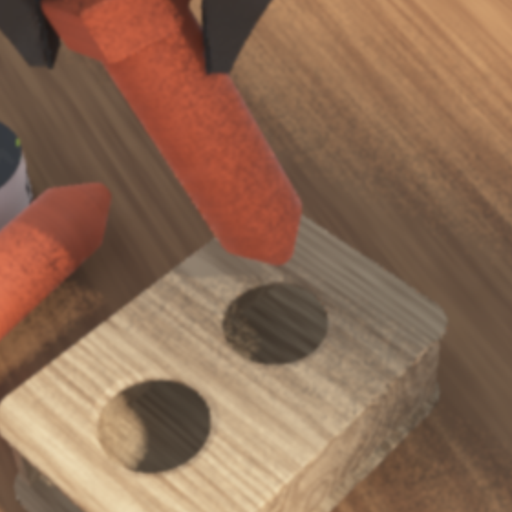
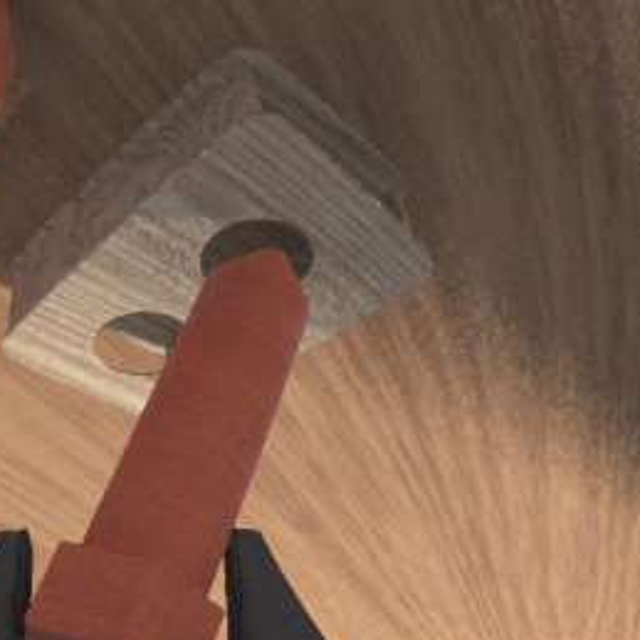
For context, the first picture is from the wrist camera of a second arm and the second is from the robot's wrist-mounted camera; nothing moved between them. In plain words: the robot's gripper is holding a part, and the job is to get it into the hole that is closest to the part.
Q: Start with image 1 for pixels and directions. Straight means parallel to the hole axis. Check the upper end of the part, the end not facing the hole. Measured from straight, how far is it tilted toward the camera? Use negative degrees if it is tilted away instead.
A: -1.7°
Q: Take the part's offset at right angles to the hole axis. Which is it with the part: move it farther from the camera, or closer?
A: Move it closer to the camera, 9.6 mm.
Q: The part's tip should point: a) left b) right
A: a
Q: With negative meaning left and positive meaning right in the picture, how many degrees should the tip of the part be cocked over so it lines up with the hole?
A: -21.7°
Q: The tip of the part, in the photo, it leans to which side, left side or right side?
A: right
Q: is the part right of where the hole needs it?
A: yes
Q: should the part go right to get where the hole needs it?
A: no
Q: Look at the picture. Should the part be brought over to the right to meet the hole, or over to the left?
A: left
